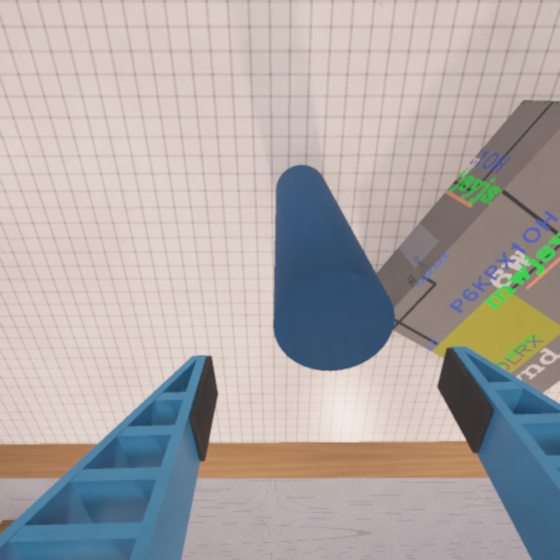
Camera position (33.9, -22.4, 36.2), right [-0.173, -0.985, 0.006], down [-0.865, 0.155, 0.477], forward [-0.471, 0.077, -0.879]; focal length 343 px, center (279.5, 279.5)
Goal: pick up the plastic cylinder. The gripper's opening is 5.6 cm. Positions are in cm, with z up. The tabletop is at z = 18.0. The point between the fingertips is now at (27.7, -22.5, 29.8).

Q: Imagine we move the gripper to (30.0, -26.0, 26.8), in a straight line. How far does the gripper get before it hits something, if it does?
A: About 2.6 cm

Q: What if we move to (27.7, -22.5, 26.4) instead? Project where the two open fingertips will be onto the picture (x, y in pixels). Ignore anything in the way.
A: (231, 302) and (398, 296)

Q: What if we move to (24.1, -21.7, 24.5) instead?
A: (238, 350) and (367, 346)

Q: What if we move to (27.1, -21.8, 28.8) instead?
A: (201, 369) and (399, 362)
